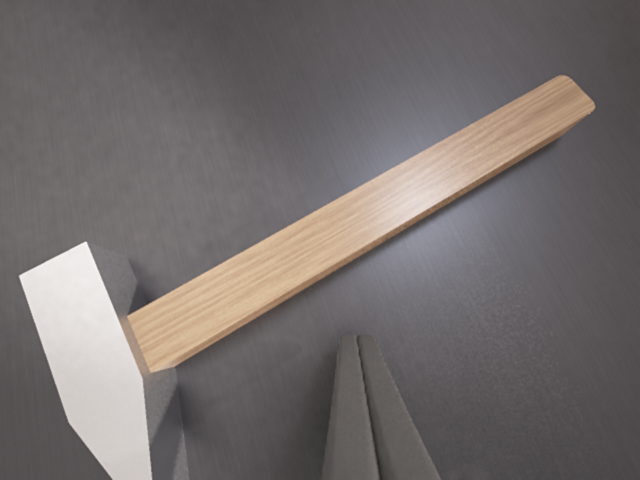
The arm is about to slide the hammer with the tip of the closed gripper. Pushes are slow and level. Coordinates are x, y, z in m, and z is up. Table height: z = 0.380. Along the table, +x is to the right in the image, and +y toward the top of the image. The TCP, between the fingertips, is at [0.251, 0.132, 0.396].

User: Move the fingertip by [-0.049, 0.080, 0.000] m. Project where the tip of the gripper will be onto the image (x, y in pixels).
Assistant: [242, 153]

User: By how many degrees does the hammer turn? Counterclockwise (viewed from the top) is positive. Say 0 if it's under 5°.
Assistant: 44

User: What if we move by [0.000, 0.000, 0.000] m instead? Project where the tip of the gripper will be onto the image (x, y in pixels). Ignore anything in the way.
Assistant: [356, 339]
